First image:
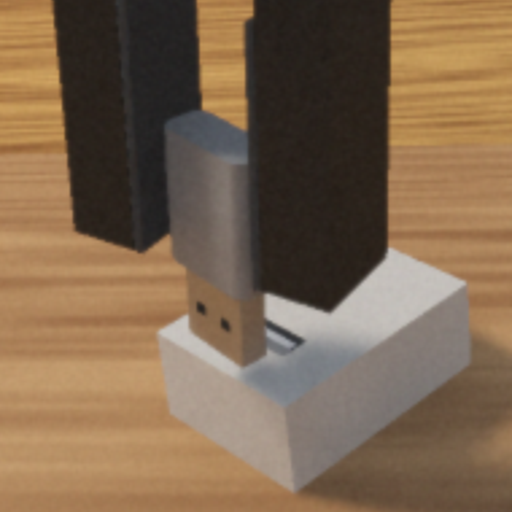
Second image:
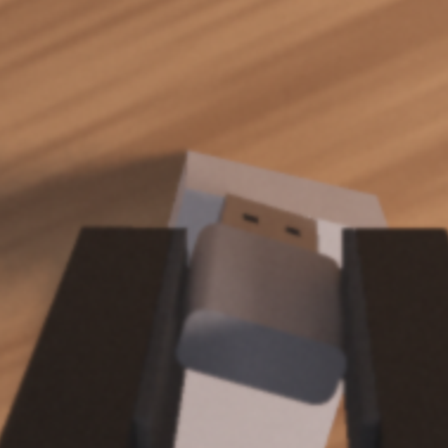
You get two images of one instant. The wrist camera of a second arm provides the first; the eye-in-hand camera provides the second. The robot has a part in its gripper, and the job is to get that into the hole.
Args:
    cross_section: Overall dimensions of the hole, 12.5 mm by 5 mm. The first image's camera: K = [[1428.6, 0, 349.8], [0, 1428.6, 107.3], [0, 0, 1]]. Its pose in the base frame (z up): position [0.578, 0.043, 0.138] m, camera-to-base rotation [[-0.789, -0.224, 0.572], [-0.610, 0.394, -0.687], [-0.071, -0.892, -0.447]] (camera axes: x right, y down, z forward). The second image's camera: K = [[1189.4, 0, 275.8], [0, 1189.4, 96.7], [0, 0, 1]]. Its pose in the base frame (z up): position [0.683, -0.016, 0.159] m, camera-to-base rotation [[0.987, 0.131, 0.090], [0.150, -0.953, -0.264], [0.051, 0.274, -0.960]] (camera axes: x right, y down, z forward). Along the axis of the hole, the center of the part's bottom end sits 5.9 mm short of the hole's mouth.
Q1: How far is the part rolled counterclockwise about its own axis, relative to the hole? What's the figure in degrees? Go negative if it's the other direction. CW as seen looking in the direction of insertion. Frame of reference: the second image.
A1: -3
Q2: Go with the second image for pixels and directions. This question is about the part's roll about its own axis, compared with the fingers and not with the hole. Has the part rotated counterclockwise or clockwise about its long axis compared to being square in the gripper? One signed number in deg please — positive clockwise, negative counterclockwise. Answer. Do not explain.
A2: 18
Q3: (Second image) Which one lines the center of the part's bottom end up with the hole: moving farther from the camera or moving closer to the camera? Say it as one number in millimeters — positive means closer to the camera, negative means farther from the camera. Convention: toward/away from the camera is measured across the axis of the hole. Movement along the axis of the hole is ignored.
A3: -11.4
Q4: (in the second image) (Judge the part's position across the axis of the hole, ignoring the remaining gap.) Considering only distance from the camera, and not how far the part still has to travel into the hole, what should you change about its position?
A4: Move it farther from the camera
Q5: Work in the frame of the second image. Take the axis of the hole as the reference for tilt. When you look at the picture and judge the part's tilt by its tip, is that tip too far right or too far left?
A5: The tip is too far right.
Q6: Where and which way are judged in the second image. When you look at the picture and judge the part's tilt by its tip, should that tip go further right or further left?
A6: The tip should go further left.
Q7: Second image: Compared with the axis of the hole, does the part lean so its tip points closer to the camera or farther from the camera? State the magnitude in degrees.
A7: 2° closer
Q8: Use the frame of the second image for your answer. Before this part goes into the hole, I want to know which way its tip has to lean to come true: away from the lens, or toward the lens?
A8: Away from the lens
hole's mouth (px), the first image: [265, 332]
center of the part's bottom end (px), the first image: [227, 344]
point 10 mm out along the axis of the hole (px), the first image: [259, 276]
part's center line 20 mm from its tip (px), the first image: [222, 220]
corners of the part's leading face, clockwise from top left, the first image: [188, 332], [213, 319], [267, 356], [242, 370]
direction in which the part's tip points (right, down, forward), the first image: [0.00, 0.90, 0.44]
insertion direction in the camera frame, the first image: [0.07, 0.89, 0.45]
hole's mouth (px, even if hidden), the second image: [276, 284]
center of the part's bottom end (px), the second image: [266, 221]
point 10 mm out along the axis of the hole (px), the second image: [280, 318]
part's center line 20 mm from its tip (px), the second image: [263, 297]
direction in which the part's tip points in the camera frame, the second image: [0.01, -0.32, 0.95]
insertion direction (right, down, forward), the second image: [-0.05, -0.27, 0.96]
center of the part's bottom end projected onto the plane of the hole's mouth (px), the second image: [264, 204]
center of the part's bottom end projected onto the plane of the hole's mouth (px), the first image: [232, 378]
